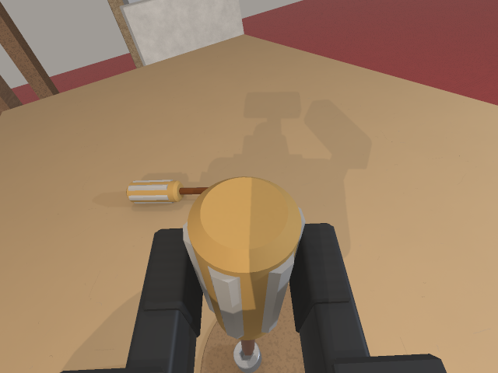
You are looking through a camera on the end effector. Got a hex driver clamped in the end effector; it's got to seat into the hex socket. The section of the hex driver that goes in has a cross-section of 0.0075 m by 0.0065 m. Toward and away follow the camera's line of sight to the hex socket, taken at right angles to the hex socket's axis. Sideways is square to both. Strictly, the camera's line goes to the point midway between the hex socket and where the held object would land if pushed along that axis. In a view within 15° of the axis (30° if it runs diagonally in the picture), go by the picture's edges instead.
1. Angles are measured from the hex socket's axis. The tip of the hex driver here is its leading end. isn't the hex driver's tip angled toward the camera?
no
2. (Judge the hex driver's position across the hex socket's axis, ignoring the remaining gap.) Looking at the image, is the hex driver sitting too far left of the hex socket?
No
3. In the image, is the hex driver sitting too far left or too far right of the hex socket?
Right
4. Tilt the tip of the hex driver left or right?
Right
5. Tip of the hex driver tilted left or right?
Left
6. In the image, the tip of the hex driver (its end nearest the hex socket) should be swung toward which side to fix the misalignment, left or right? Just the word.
right
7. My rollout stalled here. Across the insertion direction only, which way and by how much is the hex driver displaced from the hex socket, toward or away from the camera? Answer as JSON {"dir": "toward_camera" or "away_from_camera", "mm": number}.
{"dir": "toward_camera", "mm": 1.4}
